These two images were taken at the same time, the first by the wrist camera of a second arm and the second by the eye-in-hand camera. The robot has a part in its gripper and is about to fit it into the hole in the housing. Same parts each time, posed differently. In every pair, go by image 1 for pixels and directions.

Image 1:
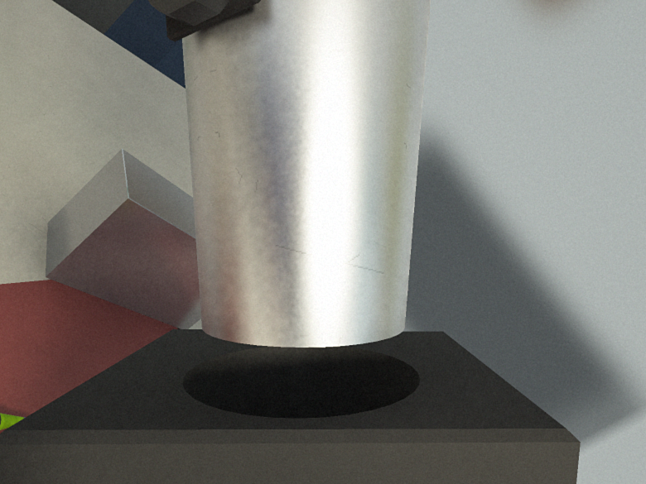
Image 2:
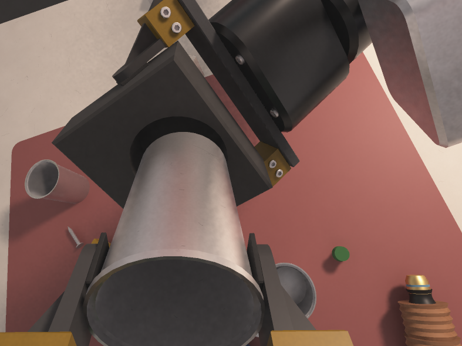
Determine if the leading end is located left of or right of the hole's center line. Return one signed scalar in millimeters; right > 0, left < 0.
0
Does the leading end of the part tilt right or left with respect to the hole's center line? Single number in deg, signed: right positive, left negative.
0
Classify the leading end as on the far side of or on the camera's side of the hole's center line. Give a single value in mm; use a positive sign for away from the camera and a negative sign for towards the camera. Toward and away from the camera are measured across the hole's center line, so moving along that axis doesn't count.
-4
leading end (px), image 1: (305, 323)
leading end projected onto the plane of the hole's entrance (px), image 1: (305, 377)
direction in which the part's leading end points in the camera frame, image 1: [-0.02, 0.99, 0.13]

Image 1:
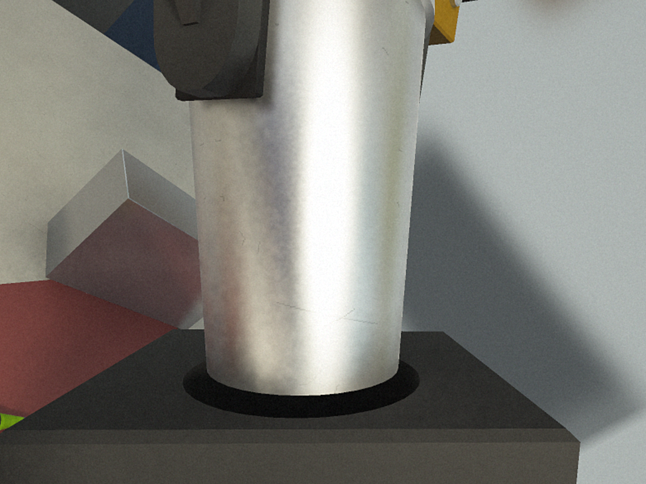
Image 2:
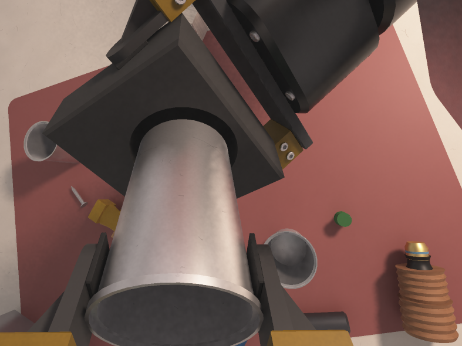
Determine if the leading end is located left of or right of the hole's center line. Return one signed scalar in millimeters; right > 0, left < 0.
0
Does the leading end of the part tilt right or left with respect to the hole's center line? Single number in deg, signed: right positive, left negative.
0
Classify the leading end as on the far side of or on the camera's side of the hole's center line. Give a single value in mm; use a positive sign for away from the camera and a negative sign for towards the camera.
0
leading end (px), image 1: (304, 362)
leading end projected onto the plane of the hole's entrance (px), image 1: (304, 371)
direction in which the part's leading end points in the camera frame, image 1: [-0.02, 0.99, 0.13]
